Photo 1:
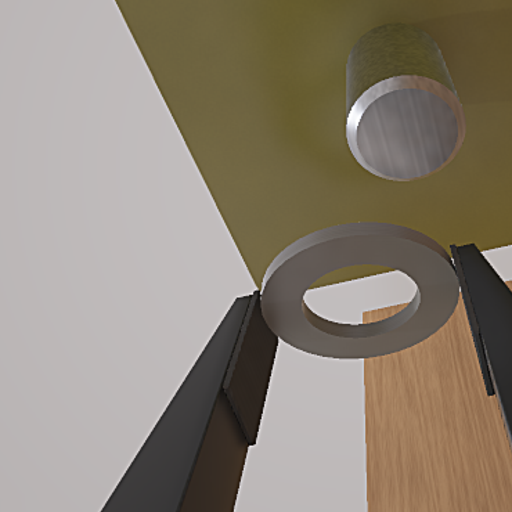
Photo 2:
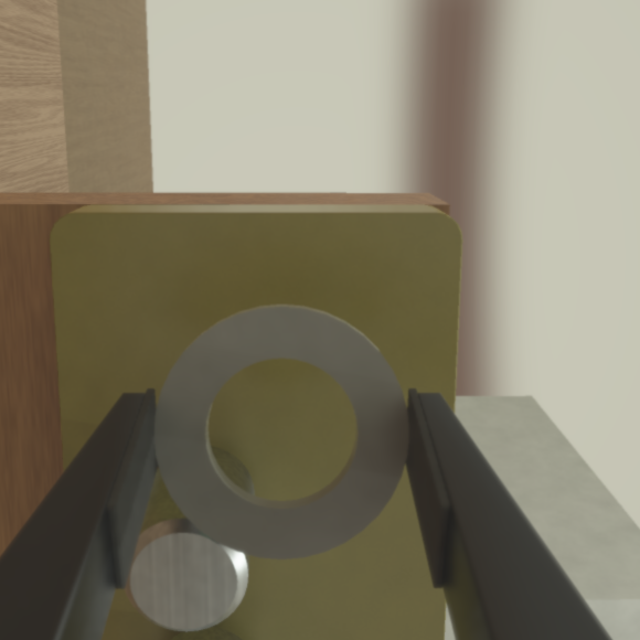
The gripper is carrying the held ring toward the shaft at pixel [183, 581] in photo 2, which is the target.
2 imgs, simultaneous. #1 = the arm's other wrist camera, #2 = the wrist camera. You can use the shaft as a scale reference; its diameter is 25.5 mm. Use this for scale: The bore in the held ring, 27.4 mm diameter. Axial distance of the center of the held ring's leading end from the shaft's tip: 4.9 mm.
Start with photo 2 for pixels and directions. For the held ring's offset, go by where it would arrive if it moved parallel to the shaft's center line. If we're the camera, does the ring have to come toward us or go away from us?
away from us
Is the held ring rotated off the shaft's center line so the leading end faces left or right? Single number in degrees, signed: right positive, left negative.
2
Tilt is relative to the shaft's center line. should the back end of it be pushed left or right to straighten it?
right
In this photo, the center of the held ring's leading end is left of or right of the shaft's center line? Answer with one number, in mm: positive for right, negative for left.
15
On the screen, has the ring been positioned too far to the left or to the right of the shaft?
It has been positioned too far to the right.
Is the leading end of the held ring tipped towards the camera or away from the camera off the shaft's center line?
away
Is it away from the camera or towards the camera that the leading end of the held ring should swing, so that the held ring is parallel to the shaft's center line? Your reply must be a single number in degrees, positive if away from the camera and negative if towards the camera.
-9
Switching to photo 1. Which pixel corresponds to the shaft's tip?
(407, 135)
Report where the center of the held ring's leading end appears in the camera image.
(360, 289)
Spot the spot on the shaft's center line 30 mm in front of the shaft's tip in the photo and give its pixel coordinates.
(423, 221)
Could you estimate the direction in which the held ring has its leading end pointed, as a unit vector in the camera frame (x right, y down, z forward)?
[-0.09, -0.64, 0.76]
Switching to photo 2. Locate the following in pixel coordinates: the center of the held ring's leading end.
(282, 427)
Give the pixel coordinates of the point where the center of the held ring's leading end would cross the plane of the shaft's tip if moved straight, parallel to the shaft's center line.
(282, 417)
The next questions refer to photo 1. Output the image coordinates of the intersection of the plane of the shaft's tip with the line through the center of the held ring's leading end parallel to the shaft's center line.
(359, 275)
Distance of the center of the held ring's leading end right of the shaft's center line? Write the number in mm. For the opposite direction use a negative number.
-13
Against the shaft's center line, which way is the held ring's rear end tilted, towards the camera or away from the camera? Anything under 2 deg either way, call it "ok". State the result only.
away
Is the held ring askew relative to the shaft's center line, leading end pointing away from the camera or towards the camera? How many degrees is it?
9 deg towards
